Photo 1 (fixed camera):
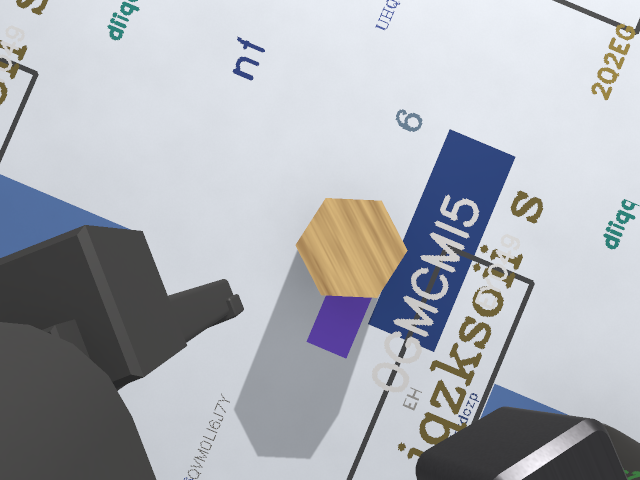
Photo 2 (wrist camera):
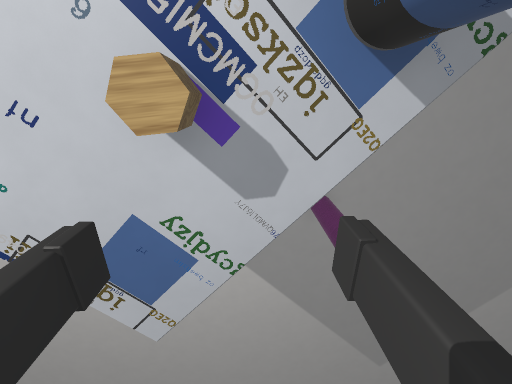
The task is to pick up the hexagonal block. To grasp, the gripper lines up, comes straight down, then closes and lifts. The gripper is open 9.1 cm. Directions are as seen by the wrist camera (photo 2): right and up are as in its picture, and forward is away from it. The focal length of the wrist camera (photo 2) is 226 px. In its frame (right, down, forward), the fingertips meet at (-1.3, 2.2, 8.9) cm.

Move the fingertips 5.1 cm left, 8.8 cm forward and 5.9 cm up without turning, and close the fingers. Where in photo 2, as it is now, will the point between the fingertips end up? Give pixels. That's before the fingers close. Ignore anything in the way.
(174, 145)

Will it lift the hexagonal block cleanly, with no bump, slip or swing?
No

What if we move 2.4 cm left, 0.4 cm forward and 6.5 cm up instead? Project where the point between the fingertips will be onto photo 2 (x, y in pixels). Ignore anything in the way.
(165, 88)

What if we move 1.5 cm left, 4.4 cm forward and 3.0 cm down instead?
(208, 280)
